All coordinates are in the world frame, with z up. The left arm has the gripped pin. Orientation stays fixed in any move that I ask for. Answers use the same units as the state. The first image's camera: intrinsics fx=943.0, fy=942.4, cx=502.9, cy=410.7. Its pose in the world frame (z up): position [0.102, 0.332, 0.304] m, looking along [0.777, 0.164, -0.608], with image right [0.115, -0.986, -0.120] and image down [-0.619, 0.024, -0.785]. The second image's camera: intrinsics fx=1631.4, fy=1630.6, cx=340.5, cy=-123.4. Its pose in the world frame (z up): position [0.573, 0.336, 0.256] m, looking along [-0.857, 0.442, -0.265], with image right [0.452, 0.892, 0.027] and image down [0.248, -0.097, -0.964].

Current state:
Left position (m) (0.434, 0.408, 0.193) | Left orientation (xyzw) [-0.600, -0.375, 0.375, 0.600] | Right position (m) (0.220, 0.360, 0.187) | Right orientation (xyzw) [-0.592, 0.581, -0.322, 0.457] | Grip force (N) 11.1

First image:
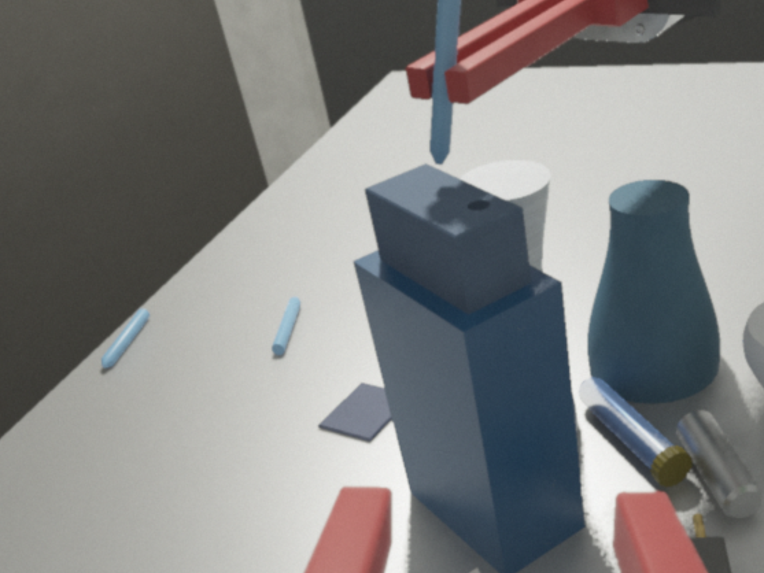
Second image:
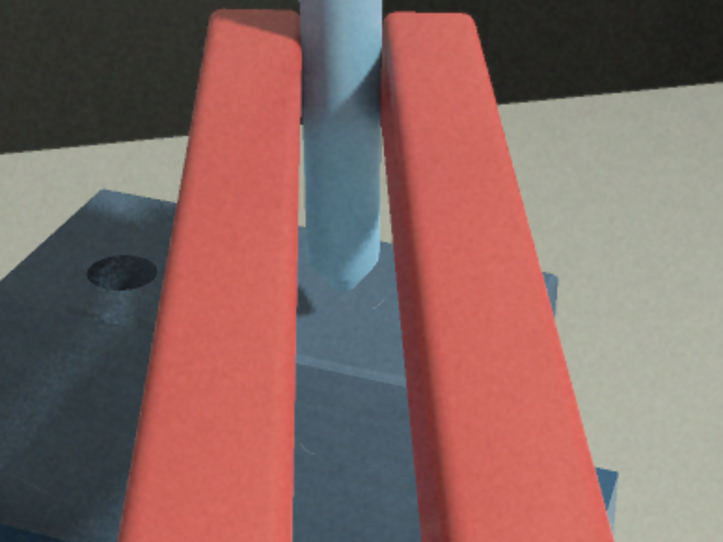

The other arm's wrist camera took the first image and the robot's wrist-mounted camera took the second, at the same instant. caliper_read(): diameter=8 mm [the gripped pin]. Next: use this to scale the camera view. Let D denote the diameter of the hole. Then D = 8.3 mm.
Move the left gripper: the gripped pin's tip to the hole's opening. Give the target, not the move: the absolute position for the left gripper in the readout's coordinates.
(0.411, 0.390, 0.186)
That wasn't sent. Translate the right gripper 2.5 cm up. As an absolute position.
(0.220, 0.360, 0.212)
